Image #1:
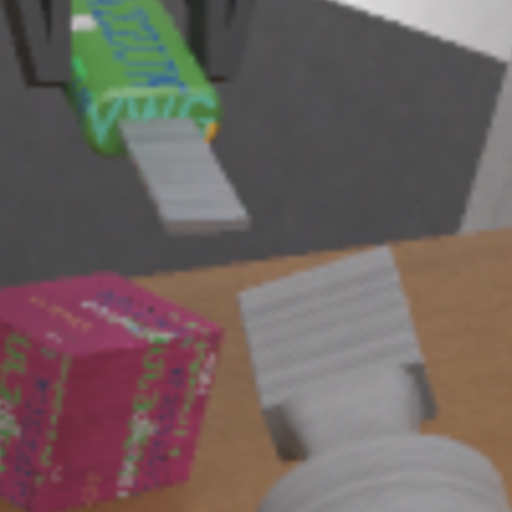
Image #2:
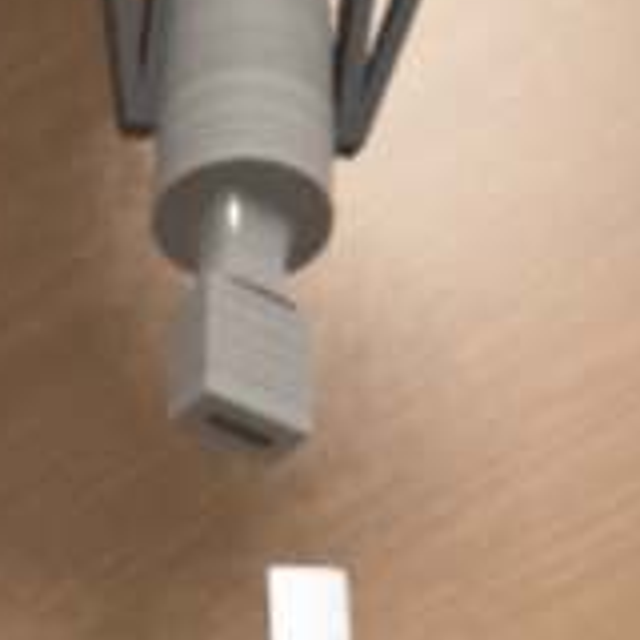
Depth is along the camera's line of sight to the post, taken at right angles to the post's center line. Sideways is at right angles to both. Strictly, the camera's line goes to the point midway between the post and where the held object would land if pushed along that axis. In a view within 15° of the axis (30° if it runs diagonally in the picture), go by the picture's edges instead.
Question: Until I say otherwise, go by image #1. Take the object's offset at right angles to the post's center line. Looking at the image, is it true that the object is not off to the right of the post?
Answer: No

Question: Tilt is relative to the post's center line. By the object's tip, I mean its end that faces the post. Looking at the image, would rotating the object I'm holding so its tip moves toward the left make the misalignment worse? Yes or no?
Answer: No

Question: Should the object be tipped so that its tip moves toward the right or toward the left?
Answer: Its tip should move toward the left.

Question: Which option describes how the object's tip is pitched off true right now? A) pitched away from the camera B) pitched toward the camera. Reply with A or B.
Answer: B

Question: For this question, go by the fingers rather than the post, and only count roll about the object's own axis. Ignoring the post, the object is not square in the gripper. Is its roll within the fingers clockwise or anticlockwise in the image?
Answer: Anticlockwise

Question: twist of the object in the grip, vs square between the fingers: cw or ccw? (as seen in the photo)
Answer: ccw

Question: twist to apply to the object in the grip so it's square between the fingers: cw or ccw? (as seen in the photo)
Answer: cw

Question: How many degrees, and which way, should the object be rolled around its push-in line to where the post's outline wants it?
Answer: 25° clockwise.
